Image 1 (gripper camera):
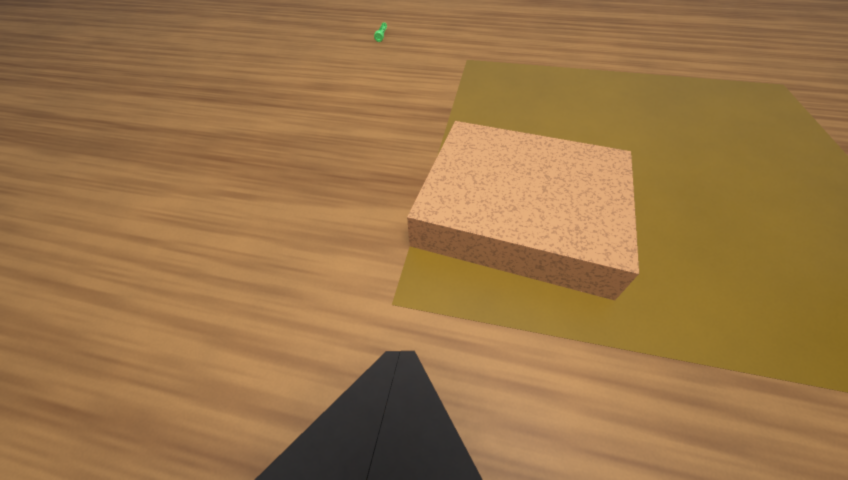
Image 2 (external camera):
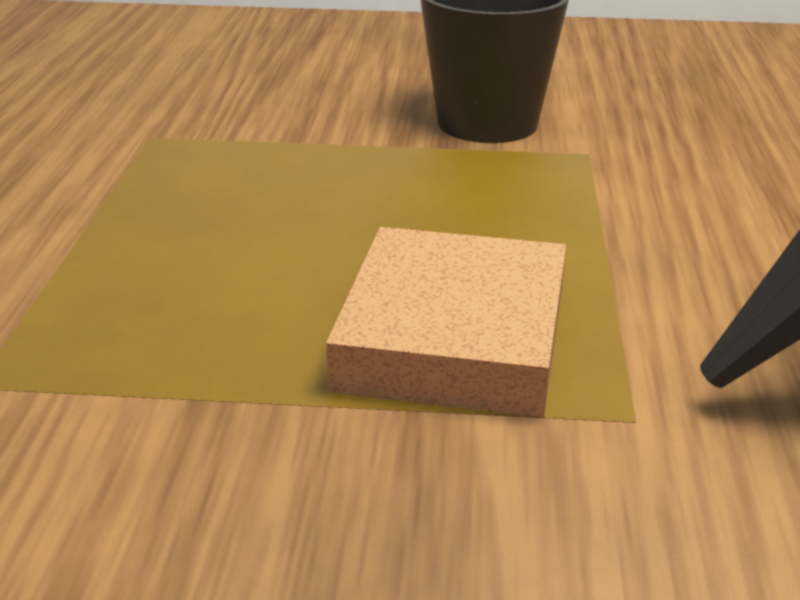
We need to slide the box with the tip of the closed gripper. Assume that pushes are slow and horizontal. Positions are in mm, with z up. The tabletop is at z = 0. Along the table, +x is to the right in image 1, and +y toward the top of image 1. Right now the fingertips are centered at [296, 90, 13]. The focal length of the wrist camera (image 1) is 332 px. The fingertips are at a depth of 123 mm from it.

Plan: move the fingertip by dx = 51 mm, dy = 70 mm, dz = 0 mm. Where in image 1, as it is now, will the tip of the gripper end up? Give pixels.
[509, 215]

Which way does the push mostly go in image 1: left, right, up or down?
up

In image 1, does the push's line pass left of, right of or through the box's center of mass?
Through it

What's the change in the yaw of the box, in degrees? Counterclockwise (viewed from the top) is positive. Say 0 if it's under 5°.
0
